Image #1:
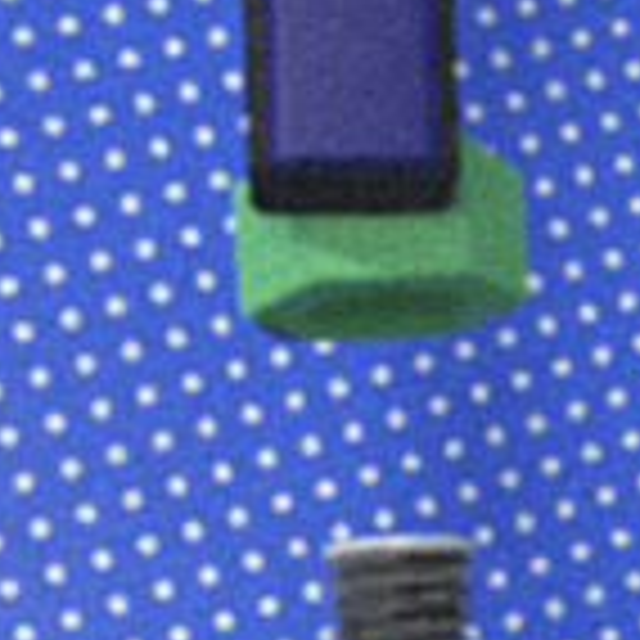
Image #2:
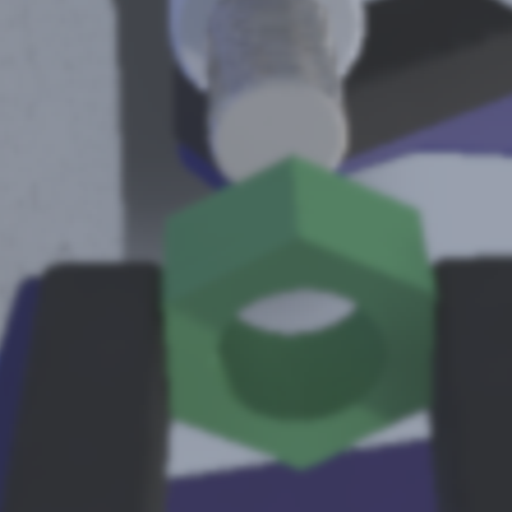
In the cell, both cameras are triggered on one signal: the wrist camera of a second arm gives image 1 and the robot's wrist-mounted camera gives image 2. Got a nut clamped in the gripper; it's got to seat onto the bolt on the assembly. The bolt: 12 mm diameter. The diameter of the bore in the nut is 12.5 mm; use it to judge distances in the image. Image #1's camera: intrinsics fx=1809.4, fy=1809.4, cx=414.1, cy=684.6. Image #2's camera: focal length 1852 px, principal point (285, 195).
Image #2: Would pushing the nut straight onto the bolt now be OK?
Yes. It's lined up and straight, so push it straight on.

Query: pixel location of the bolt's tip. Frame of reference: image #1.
(397, 545)

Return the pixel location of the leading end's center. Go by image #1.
(386, 310)

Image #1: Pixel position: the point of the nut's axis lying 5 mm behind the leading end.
(382, 246)

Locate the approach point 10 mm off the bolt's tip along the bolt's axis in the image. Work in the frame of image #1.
(391, 414)

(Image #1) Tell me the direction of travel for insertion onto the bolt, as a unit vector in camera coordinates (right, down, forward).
[0.05, 1.00, -0.04]

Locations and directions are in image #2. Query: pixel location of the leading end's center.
(293, 269)

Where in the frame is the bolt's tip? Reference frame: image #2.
(278, 140)

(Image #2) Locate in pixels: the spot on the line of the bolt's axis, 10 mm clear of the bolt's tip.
(285, 209)

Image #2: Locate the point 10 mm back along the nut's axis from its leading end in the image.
(300, 356)

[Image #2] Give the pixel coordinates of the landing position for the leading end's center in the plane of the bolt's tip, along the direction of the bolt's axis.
(280, 140)

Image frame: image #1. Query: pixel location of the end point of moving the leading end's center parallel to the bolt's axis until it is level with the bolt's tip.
(398, 544)

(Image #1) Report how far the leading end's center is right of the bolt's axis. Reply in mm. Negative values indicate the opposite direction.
0

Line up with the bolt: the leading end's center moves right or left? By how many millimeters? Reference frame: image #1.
0 mm

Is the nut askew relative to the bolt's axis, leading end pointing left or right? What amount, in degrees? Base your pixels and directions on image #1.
Right, 1°
